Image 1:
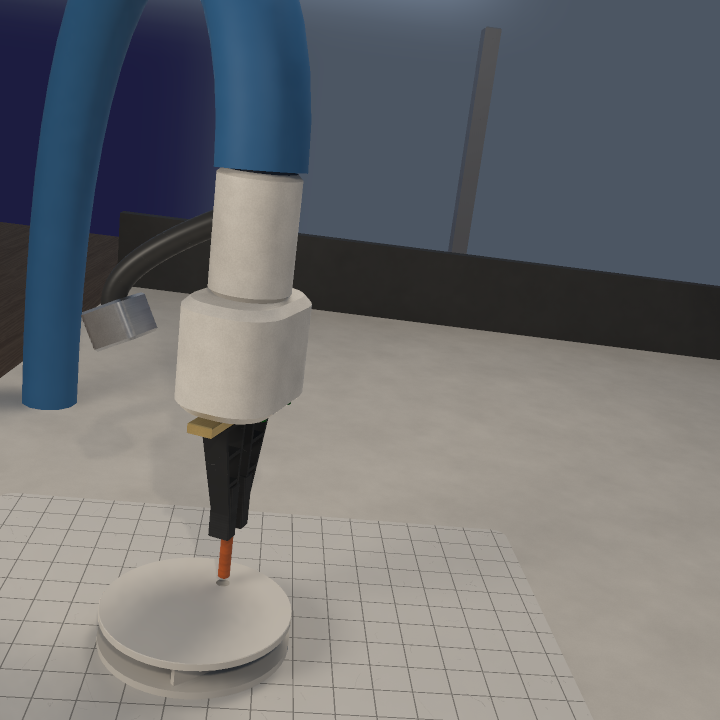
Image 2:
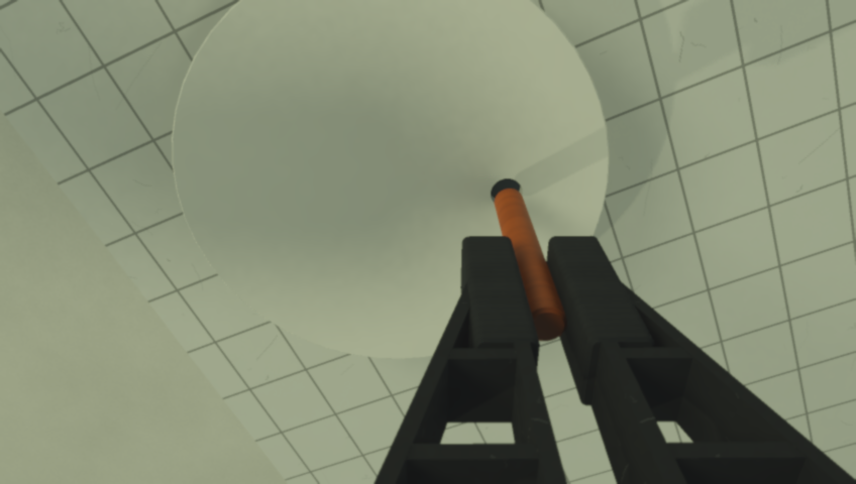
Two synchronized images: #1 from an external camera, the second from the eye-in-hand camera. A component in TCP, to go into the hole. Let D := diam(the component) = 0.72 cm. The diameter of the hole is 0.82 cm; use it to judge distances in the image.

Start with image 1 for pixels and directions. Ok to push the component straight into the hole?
Yes. It's lined up and straight, so slide it straight in.
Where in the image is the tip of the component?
(223, 576)
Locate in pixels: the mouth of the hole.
(222, 582)
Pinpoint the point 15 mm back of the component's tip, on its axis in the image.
(225, 554)
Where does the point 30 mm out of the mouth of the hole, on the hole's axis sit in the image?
(226, 538)
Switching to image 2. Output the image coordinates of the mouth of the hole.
(506, 193)
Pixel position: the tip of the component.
(508, 200)
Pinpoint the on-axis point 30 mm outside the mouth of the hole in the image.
(523, 249)
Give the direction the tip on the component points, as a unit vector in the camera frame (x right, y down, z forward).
[0.00, -0.46, 0.89]
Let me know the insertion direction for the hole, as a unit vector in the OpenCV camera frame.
[0.00, -0.46, 0.89]
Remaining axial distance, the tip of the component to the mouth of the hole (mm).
4.5 mm
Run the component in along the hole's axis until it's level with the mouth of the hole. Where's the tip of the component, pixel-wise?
(506, 193)
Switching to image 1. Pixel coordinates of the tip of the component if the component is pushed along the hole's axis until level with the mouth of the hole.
(223, 582)
